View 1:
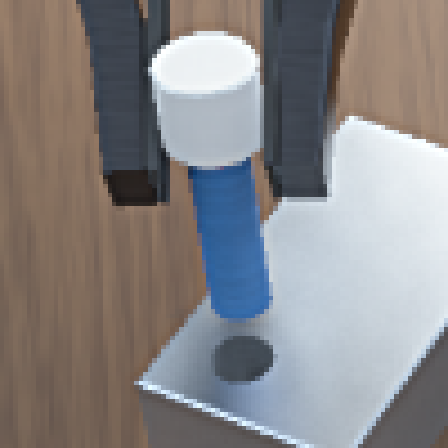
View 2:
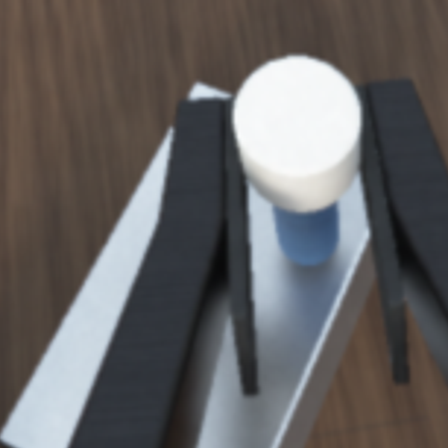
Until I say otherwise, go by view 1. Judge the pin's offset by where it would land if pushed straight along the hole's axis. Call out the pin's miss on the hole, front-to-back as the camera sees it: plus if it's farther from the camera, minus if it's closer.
+9 mm

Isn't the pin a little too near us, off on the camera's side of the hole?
No

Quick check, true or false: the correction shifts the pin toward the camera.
True

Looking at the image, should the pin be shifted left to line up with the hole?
Yes

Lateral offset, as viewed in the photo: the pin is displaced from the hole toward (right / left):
Right

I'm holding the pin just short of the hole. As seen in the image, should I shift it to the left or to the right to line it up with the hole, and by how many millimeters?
To the left, 1 mm

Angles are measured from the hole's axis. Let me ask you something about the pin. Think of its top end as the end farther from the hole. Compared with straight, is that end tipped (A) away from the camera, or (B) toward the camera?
A

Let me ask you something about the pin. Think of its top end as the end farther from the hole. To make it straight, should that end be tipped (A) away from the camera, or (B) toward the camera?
B
